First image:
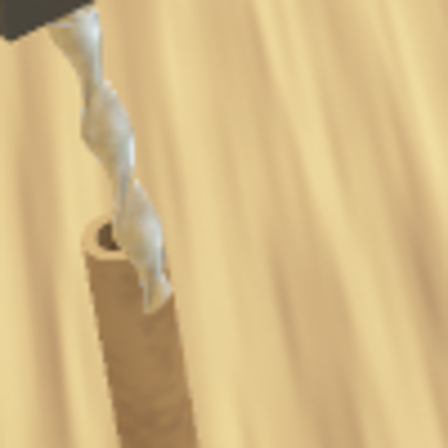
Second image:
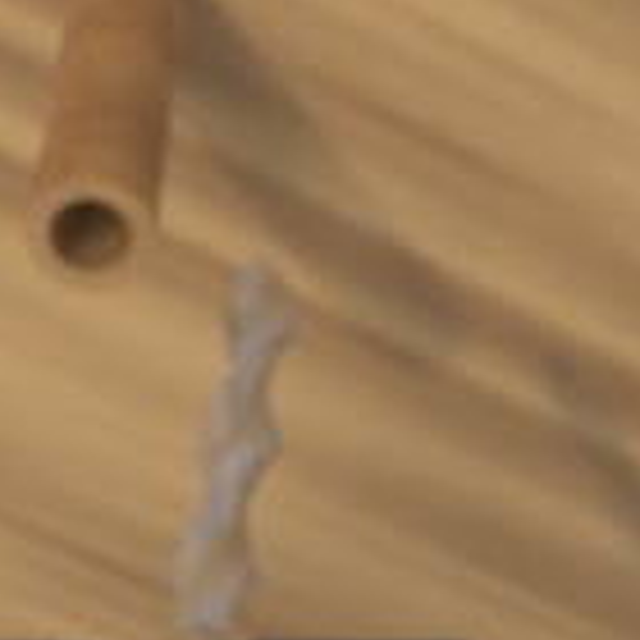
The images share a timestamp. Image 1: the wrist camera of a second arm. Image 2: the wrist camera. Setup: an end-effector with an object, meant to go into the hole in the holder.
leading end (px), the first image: (157, 298)
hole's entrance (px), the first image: (121, 234)
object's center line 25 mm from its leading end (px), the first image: (83, 57)
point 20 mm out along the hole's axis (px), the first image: (87, 46)
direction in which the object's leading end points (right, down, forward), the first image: [0.15, 0.80, 0.58]
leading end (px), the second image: (270, 285)
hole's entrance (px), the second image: (90, 236)
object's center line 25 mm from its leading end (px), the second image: (214, 592)
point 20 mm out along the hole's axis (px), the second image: (55, 449)
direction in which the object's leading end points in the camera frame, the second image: [0.08, -0.65, 0.76]
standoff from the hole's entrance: 0.3 mm
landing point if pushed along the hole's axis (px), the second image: (270, 283)
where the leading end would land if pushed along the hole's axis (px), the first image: (157, 300)

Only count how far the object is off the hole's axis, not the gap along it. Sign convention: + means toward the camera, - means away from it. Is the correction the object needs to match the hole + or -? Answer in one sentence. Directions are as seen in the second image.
The correction is +.

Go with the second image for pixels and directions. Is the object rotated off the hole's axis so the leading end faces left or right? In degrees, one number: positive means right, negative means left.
+4

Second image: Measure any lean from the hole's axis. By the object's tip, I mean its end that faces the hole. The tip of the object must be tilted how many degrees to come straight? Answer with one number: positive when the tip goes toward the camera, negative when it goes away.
-4°

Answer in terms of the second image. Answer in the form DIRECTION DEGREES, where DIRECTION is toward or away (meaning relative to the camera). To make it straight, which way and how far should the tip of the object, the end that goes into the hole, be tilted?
away 4

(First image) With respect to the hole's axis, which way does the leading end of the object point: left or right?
right

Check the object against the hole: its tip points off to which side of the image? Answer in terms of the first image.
Right
